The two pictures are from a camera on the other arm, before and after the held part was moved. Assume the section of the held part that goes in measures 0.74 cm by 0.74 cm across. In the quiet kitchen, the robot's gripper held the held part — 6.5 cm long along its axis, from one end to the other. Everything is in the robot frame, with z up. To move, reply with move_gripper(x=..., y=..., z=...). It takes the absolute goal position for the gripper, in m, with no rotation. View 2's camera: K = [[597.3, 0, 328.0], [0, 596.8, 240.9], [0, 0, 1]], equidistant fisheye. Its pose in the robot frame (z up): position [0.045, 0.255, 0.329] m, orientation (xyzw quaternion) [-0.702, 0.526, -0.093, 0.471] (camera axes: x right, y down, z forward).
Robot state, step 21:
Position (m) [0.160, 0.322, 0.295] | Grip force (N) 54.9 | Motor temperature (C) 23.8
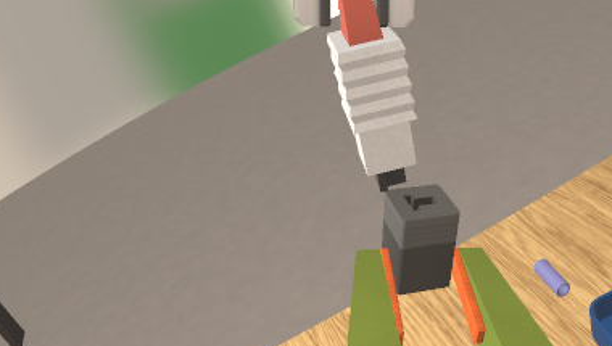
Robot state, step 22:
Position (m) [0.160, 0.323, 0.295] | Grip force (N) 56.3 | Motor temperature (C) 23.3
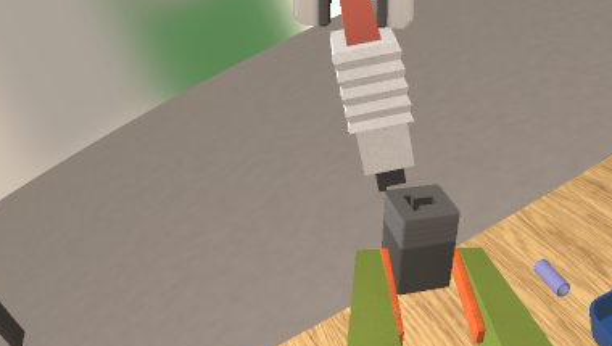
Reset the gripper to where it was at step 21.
move_gripper(x=0.160, y=0.322, z=0.295)
